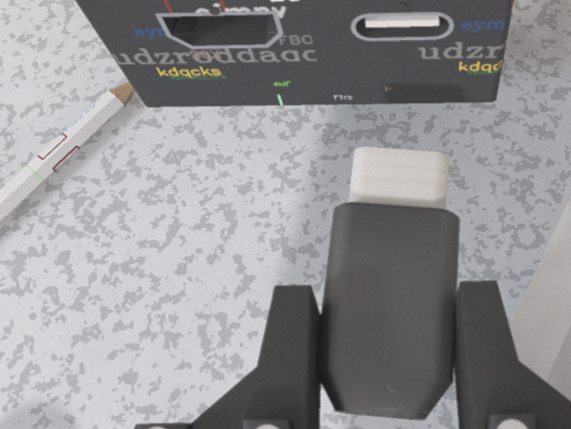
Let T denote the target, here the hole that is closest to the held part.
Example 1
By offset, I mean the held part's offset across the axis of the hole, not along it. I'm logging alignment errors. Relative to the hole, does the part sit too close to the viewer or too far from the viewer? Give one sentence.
It sits too far from the viewer.
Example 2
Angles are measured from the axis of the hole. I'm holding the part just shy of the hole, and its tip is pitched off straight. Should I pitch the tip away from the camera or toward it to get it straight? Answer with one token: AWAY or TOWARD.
AWAY
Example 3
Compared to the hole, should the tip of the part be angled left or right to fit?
Left.
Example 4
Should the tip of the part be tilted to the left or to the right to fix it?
The tip should be tilted to the left.
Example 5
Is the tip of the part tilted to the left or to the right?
The tip is tilted to the right.
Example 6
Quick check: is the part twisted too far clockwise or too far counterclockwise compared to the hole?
clockwise
